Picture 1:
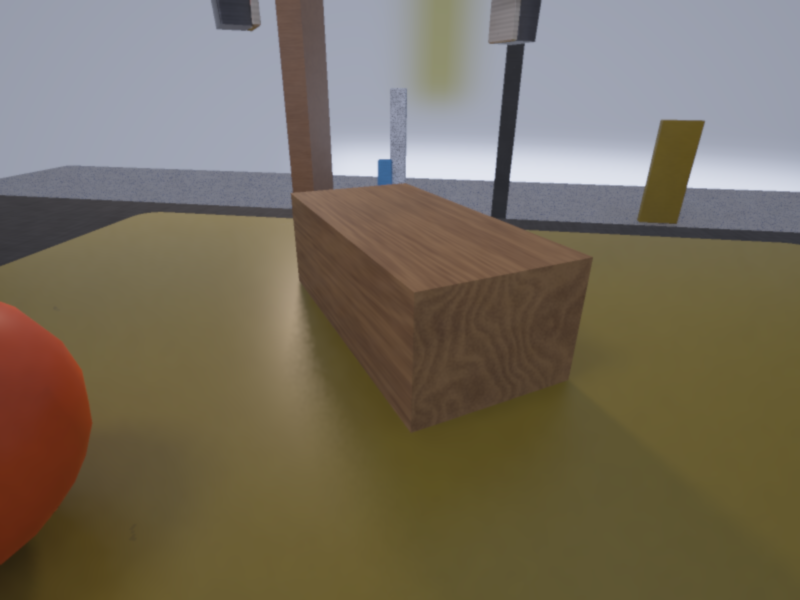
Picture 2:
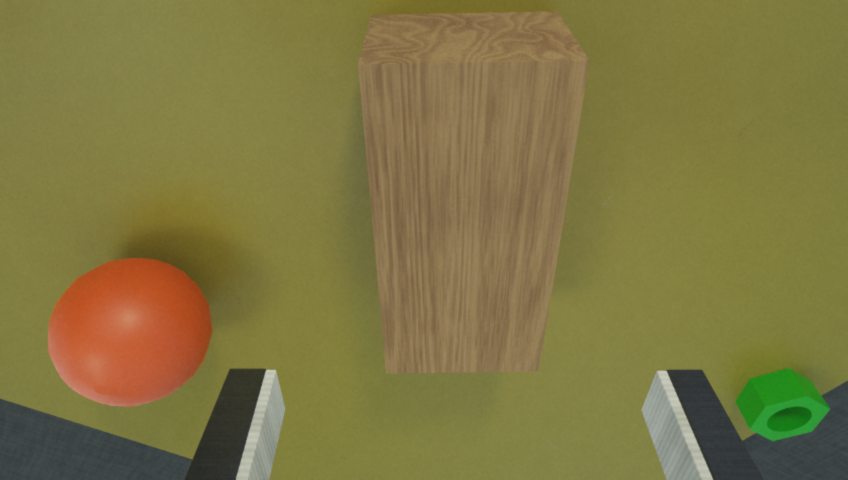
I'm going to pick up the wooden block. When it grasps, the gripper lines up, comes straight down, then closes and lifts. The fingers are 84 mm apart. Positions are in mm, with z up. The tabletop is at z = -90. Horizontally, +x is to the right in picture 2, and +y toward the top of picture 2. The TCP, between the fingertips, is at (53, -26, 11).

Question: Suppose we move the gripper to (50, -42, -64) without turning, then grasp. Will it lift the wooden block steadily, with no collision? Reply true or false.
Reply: true

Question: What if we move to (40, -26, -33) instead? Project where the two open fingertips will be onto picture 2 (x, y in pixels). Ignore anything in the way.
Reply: (268, 263) and (556, 263)
